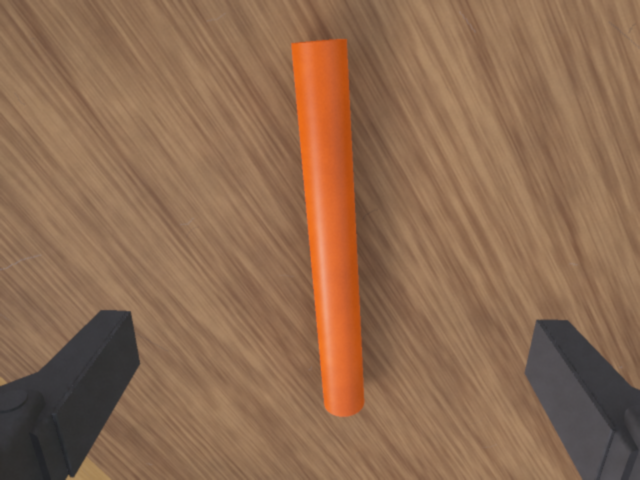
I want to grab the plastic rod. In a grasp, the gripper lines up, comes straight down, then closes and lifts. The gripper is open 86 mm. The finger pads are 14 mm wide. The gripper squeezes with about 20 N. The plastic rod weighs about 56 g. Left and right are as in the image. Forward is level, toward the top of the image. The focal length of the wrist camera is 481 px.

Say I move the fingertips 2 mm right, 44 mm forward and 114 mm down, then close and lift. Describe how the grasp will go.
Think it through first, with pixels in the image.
Open fingertips: (233, 78) and (449, 80)
Their height above the table: 7 mm
Way in: clear.
The fingers overlap it by 14 mm from their tips.
Width at the pads: 21 mm
Once gripped, the pads press on it head-on.
Weight: about 56 g
Center of mass: (333, 250), 74 mm horizontally from the middle of where it's gripped
The pads can hold that.
Answer: It's held firmly, and lifts cleanly.

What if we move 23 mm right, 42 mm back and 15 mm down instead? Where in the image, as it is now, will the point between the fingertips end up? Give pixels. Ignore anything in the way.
(411, 435)
